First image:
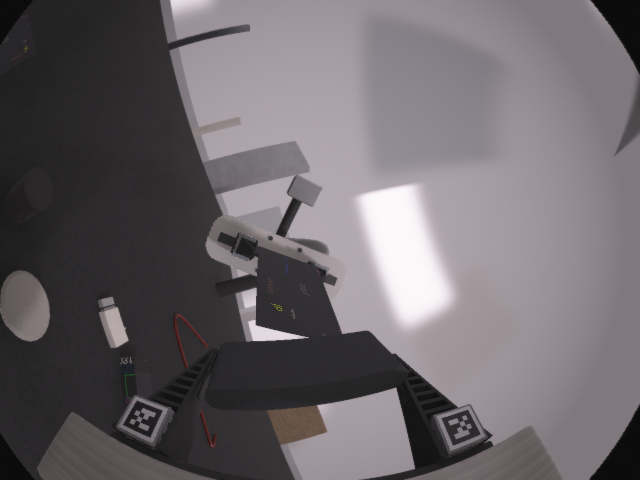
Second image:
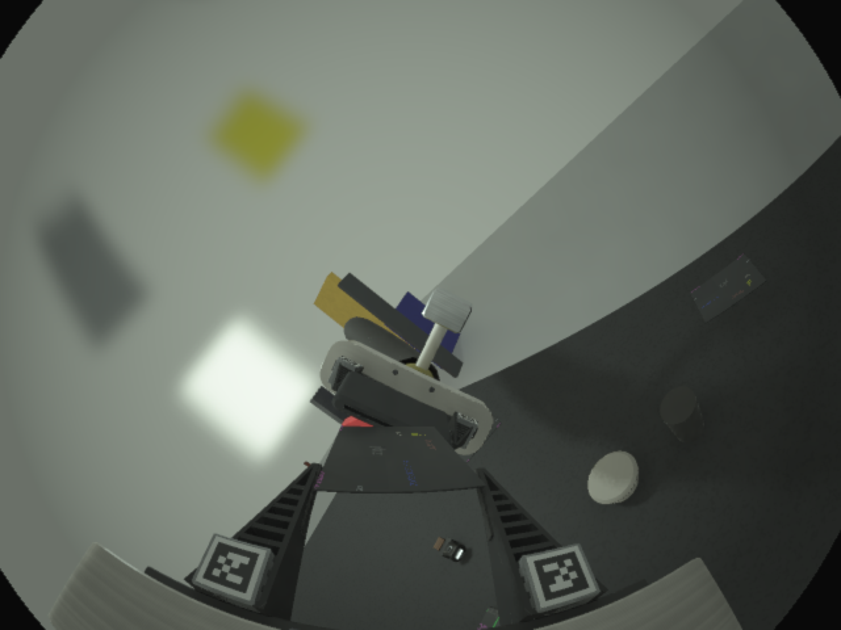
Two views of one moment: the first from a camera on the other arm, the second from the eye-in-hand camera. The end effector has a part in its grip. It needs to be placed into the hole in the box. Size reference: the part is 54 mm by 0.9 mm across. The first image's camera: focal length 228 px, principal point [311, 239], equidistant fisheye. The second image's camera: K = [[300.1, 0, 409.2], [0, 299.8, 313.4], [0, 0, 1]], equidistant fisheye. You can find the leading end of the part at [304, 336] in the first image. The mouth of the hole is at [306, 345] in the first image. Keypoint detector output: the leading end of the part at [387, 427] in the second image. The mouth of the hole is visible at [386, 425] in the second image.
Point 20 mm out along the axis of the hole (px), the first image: [300, 328]
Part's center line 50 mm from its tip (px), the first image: [293, 282]
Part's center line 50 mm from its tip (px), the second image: [393, 455]
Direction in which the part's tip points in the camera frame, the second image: [-0.12, 0.13, 0.98]
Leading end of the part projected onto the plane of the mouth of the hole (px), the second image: [388, 422]
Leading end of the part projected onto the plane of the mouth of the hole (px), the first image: [306, 341]
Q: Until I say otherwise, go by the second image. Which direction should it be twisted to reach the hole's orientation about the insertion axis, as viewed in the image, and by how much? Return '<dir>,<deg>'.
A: clockwise,24
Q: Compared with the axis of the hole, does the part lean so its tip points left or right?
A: Left
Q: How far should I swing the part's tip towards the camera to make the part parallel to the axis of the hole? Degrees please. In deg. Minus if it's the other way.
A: 20
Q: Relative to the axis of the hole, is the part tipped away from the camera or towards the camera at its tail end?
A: Towards
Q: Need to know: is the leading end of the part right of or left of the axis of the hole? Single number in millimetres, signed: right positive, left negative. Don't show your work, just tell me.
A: 1
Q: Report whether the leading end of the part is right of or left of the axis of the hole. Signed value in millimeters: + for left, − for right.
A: -1
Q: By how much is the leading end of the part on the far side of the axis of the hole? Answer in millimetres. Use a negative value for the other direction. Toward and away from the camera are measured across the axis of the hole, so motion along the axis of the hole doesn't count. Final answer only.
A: -3
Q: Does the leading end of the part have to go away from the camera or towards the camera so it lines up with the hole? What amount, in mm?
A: Away, 3 mm
